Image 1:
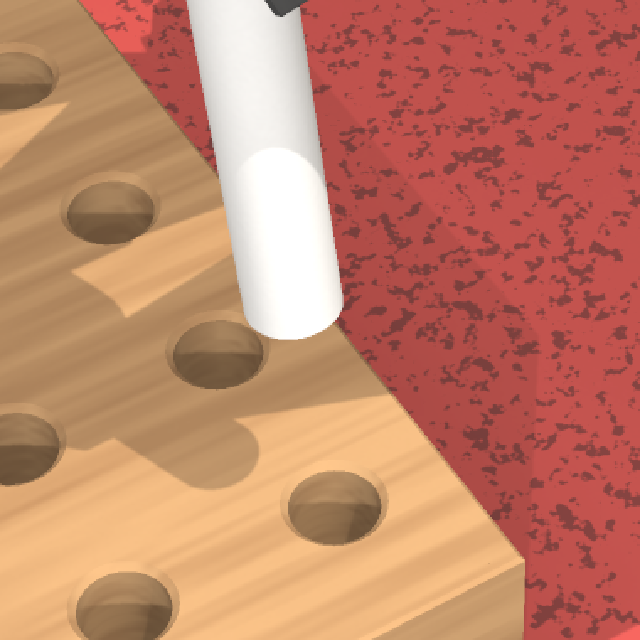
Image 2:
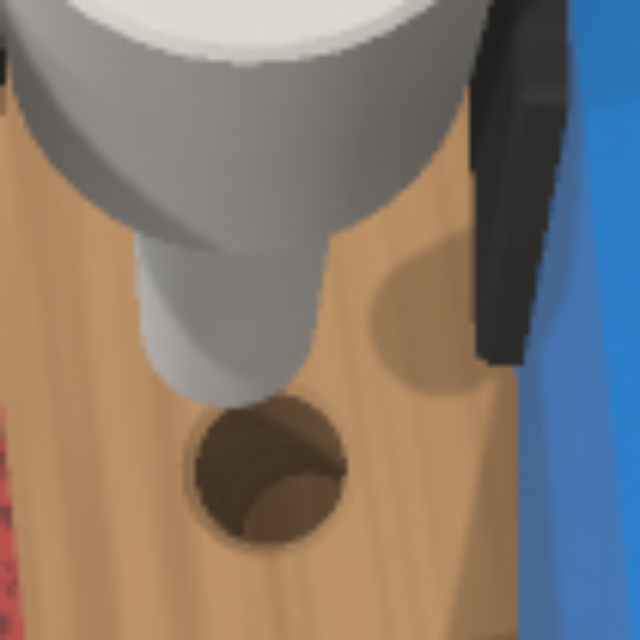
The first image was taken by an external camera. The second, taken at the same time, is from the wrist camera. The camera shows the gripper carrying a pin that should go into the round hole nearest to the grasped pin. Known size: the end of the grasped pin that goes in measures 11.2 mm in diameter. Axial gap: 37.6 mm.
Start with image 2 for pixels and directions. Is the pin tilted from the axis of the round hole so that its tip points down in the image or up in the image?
Down
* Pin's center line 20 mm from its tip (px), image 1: [272, 176]
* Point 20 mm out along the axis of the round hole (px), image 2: [246, 422]
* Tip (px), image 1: [294, 308]
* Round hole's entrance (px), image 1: [334, 502]
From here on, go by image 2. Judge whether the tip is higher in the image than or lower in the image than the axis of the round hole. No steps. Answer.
Higher
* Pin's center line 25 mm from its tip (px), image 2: [232, 217]
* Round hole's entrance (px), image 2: [269, 467]
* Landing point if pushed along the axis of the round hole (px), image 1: [307, 509]
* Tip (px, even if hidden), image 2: [228, 323]
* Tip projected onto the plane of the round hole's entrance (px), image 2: [274, 422]
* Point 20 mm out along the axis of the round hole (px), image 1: [328, 399]
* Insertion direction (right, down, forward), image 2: [0.02, 0.35, 0.94]
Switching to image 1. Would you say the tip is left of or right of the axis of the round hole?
Left
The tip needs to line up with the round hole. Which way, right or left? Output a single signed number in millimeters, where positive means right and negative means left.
3.3
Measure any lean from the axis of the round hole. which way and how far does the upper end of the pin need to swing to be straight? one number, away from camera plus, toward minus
-5°
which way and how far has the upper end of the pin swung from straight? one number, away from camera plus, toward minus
+5°
